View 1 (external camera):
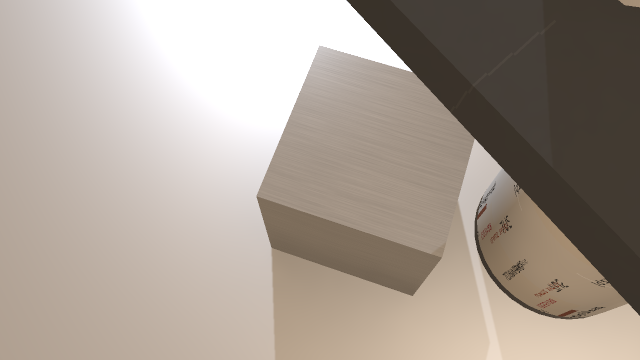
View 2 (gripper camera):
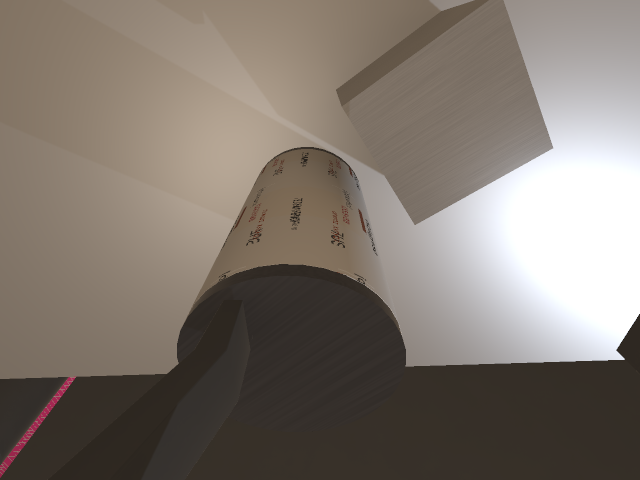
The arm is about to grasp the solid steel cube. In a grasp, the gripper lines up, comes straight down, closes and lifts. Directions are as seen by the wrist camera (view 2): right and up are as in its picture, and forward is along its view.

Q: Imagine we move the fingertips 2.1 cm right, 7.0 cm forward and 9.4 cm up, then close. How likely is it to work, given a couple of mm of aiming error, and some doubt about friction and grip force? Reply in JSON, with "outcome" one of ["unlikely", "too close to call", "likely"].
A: {"outcome": "too close to call"}
